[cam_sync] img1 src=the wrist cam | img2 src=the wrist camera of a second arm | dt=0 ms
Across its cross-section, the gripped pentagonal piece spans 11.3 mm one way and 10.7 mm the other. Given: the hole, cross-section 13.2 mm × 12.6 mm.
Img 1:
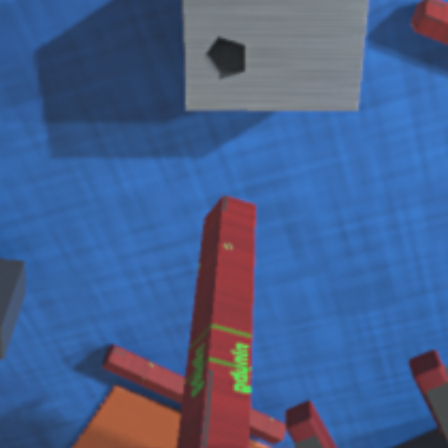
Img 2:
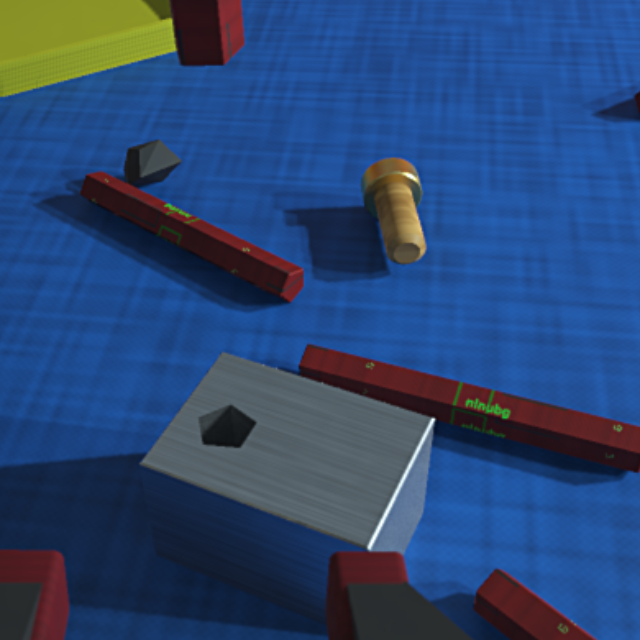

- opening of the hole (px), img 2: (225, 427)
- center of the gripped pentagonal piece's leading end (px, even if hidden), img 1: (232, 217)
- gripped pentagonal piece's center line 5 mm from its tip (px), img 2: (204, 22)
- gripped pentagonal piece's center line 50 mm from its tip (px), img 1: (220, 385)
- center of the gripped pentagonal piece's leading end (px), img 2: (208, 53)
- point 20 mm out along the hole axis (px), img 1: (225, 86)

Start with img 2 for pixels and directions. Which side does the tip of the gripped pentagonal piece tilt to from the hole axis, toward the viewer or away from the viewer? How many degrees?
toward, 1 deg

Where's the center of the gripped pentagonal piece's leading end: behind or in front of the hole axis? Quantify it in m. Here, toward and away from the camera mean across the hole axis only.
in front, 0.0004 m
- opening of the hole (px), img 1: (225, 58)
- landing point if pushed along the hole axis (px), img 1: (233, 55)
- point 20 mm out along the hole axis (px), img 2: (219, 361)
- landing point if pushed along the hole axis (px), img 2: (237, 427)
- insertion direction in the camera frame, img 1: [0.00, -0.60, 0.80]

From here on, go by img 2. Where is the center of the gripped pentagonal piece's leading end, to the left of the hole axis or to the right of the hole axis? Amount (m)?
right, 0.0025 m

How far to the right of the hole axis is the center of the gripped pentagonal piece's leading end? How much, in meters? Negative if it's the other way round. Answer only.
+0.0025
